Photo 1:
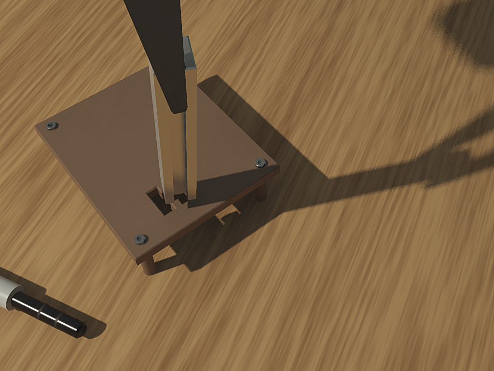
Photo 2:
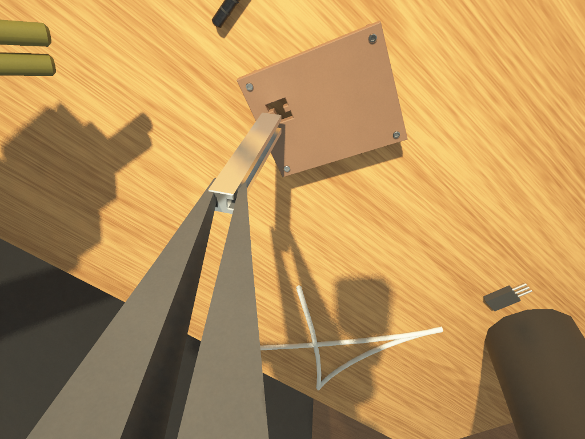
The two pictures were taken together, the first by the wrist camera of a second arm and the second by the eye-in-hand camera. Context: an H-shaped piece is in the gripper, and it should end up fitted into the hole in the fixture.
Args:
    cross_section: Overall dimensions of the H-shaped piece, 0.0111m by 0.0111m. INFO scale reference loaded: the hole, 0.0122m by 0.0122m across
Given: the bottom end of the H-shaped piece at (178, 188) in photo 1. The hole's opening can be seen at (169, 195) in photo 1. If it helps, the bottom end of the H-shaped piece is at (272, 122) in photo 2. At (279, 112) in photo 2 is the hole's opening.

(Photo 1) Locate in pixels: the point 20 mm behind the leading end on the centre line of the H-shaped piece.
(176, 160)
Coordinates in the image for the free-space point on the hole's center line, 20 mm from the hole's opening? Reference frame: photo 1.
(162, 162)
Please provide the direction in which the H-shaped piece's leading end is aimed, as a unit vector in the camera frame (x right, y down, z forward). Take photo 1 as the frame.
[-0.07, 0.47, 0.88]
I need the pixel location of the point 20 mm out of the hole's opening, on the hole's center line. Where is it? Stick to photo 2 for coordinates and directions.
(274, 126)
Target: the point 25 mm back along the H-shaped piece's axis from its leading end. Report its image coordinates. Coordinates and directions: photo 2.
(258, 144)
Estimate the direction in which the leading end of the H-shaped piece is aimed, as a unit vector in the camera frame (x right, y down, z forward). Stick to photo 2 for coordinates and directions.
[0.24, -0.64, 0.73]
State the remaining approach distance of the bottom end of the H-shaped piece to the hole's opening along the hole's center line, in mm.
7.2 mm
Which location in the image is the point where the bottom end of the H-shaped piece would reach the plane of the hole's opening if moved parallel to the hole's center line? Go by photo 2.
(273, 117)
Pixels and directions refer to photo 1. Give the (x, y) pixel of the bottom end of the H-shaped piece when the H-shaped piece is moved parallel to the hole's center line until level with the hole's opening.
(180, 199)
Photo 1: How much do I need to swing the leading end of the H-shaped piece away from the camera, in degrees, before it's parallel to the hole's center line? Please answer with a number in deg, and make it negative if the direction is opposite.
-9
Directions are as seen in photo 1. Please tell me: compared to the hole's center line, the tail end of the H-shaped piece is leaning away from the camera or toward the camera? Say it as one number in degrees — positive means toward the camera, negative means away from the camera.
9
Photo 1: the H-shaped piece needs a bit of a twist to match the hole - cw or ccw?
ccw
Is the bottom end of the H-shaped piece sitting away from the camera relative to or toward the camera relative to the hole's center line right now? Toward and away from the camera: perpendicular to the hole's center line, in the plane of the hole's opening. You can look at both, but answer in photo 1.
toward
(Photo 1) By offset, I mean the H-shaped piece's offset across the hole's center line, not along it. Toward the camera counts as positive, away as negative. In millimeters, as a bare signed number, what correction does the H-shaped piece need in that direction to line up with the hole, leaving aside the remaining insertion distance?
-3.2
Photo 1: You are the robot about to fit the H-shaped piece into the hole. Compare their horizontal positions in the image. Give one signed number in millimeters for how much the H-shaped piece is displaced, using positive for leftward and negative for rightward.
-3.6 mm
